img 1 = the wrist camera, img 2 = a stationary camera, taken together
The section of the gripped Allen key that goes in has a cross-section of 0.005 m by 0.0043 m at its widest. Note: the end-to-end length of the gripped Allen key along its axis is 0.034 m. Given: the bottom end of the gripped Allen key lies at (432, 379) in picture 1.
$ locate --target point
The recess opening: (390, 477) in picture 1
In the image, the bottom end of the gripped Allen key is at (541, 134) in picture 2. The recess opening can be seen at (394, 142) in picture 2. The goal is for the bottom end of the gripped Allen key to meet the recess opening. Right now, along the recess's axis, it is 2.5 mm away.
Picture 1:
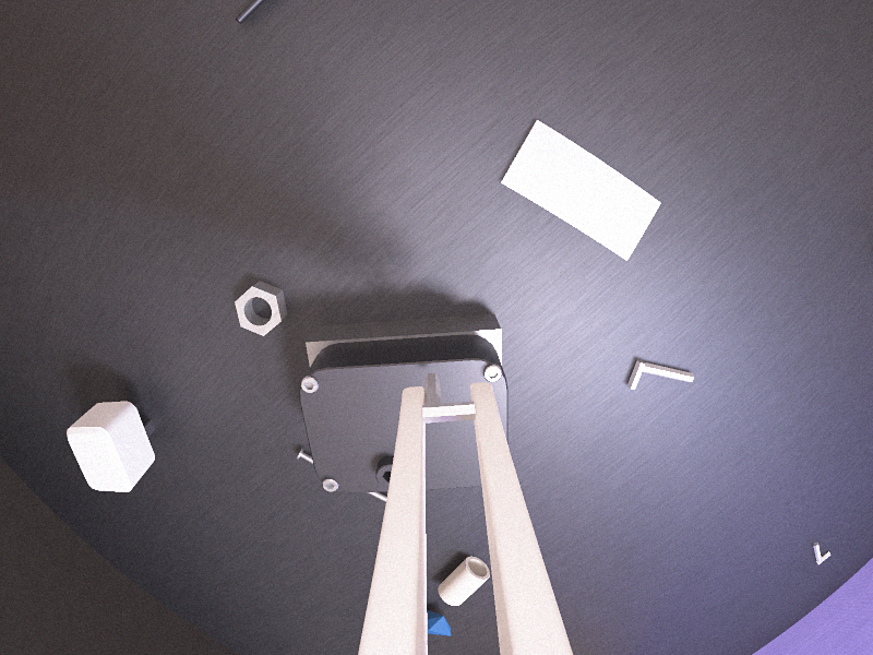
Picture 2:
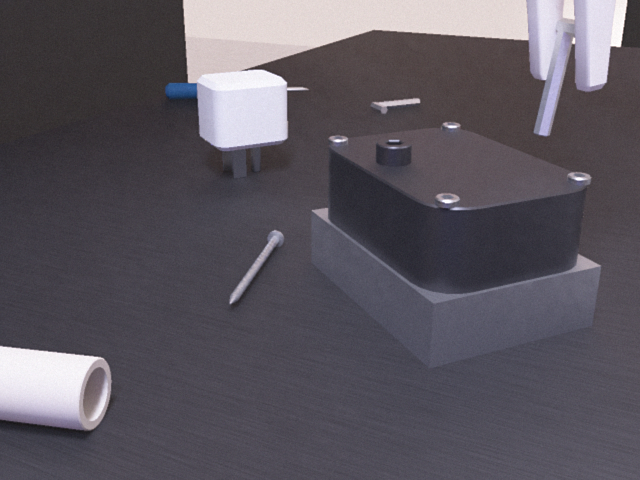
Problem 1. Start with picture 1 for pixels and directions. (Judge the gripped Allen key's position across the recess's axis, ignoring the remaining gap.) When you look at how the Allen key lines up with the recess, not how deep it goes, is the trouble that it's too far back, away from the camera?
No

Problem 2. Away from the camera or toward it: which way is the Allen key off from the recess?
toward

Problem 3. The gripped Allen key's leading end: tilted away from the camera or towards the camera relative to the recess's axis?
Away

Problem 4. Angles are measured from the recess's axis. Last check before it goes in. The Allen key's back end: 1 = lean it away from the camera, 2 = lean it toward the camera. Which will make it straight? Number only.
1

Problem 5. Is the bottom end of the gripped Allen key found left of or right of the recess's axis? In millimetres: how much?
Right, 12 mm

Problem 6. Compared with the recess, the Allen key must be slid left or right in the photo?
Left

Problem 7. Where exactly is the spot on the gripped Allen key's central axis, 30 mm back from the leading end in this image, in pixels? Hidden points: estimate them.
(432, 410)

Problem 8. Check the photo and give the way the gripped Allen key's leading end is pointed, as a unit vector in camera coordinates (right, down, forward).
[-0.01, -0.18, 0.98]

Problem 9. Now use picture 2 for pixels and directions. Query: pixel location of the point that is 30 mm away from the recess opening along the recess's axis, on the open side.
(398, 42)

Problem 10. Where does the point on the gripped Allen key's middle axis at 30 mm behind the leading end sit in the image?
(565, 34)

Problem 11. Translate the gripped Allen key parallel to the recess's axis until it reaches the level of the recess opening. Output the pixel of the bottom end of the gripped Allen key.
(540, 142)

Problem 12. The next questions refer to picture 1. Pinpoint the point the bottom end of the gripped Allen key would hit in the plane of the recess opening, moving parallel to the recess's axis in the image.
(432, 376)

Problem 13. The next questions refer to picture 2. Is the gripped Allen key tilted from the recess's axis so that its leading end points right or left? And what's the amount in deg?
Left, 7.3 degrees

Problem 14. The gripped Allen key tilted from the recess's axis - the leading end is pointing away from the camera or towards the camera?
Towards

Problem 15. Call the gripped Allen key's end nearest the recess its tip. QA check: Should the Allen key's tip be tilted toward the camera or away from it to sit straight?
The tip should be tilted 4.8° away from the camera.
